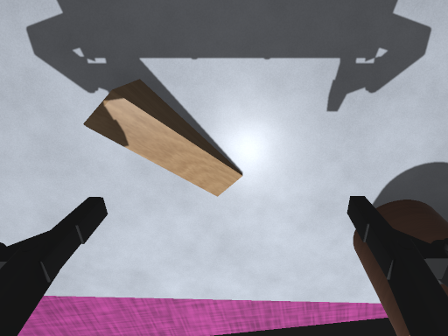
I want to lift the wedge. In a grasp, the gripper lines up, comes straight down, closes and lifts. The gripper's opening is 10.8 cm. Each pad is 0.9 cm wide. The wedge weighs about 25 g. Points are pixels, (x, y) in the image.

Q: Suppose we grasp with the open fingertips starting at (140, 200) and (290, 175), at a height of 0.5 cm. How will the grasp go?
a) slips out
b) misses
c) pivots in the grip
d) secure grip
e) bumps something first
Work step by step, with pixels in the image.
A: Way in: clear.
The fingers overlap it by 0.3 cm from their tips.
They meet a corner or a slope.
That's too steep for friction to hold.
Answer: a
